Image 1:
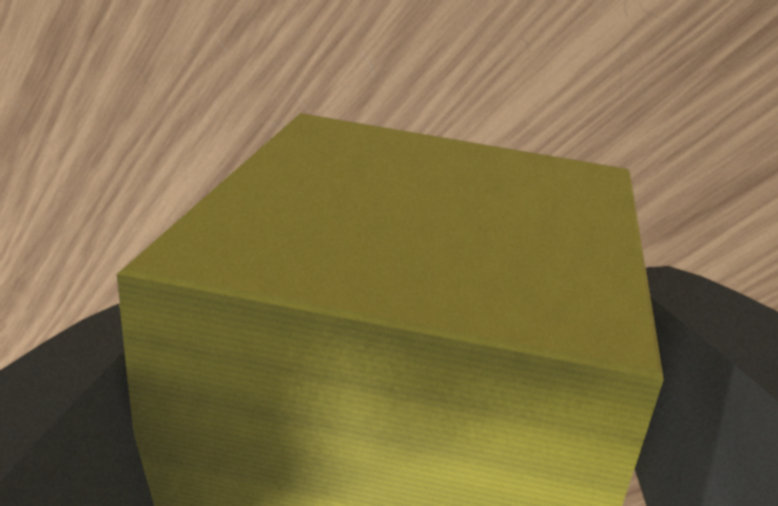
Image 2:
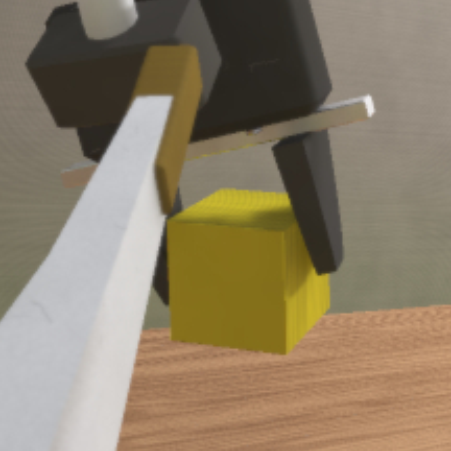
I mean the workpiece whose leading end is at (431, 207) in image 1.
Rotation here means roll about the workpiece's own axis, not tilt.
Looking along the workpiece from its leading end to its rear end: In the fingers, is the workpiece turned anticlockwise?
No
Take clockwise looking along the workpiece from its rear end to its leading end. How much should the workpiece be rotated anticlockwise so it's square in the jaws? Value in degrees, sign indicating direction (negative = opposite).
-14
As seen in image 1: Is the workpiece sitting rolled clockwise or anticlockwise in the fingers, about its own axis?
Clockwise
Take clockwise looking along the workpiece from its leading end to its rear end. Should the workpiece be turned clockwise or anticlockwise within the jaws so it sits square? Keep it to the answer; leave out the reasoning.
Anticlockwise
